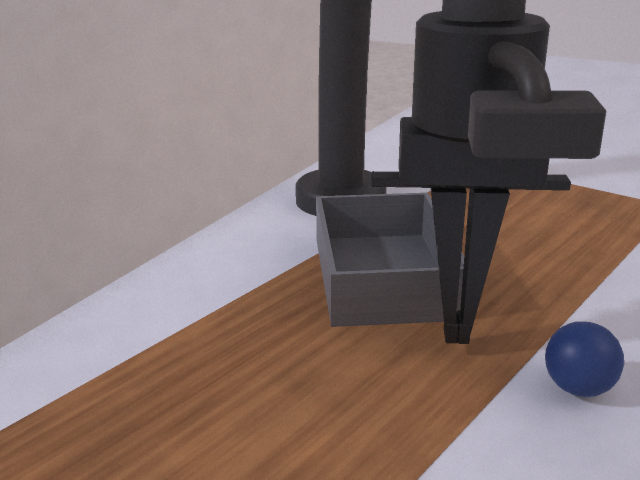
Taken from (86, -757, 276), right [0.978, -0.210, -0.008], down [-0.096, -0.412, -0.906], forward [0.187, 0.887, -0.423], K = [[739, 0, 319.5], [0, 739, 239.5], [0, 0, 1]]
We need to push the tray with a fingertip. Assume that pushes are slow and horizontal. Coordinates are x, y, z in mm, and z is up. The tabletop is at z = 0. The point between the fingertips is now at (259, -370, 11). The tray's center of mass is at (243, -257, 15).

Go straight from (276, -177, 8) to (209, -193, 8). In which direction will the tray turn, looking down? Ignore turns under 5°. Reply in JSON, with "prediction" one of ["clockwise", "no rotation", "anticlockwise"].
{"prediction": "anticlockwise"}
